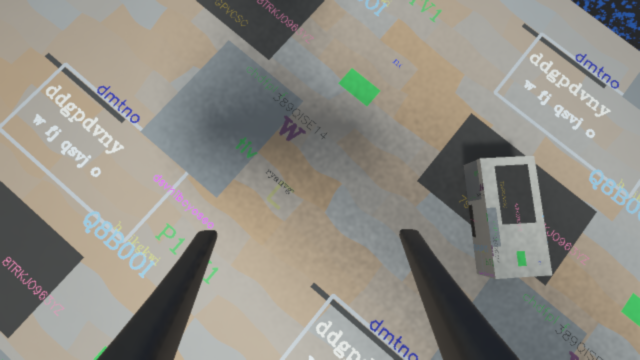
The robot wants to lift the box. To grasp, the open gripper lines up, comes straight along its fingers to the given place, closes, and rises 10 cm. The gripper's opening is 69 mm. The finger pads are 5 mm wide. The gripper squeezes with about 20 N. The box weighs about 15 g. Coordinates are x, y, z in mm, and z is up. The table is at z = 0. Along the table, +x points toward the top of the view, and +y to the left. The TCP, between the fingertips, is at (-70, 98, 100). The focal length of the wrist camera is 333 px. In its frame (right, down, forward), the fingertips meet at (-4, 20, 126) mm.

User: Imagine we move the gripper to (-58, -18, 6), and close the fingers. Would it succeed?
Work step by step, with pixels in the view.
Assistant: Open fingertips: (430, 214) and (531, 213)
Their height above the table: 6 mm
Way in: clear.
The fingers overlap it by 22 mm from their tips.
Width at the pads: 35 mm
Once gripped, the pads press on it head-on.
Weight: about 15 g
Center of mass: (504, 216)
The pads can hold that.
Answer: Yes.
